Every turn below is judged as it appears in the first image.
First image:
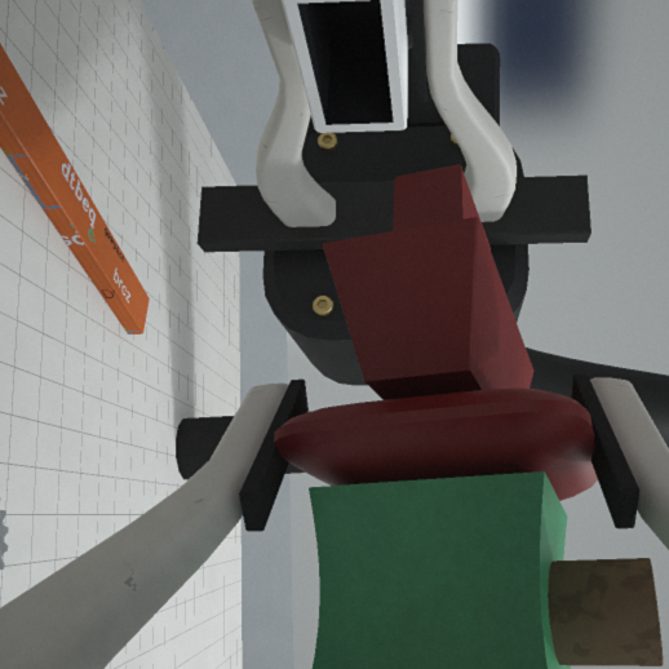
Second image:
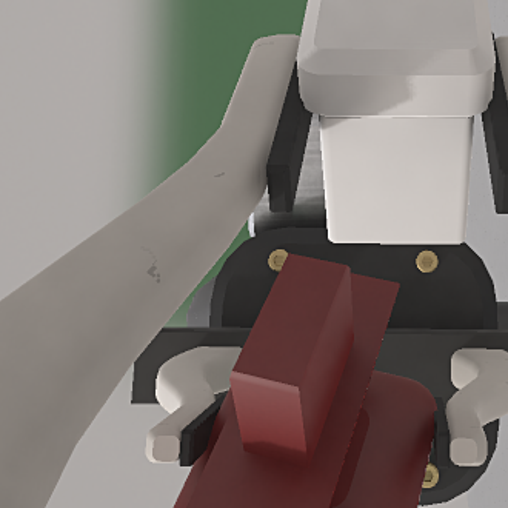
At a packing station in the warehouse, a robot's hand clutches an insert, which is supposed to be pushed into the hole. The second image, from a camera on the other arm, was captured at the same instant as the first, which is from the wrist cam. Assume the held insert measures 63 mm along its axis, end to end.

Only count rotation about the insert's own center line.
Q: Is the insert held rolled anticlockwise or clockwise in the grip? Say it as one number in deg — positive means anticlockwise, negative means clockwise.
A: 14
